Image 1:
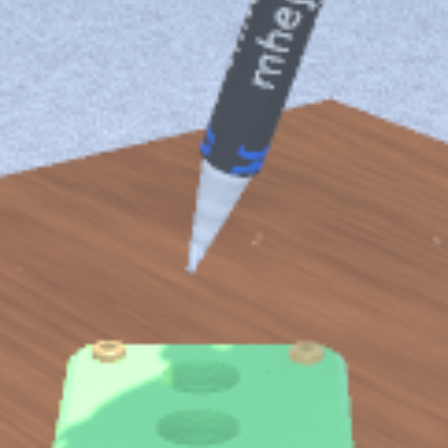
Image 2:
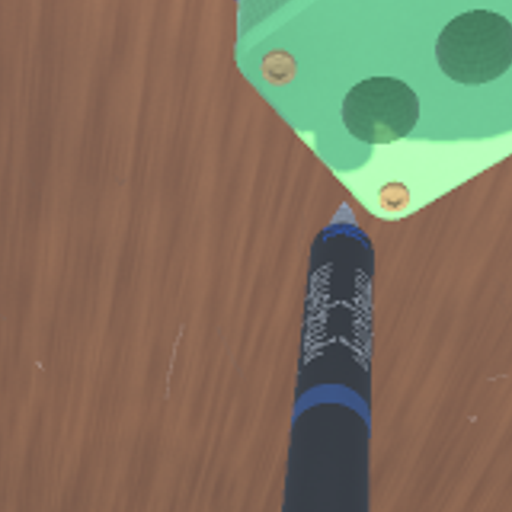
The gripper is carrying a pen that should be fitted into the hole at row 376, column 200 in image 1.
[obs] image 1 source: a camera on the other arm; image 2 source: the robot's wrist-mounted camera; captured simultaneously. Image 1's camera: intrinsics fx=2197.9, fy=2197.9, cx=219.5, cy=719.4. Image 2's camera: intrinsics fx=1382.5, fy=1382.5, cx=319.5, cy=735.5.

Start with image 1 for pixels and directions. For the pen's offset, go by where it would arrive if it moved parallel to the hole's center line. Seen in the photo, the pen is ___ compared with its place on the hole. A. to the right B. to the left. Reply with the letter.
B

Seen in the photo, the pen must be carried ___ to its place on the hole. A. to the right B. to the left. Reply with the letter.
A

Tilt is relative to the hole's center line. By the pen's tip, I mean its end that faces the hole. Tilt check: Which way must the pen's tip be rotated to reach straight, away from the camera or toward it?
The tip must be rotated 12° toward the camera.

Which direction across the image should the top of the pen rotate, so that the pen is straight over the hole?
Left

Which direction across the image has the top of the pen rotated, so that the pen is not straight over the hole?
Right

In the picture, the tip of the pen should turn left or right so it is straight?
right

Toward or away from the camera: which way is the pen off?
Away from the camera
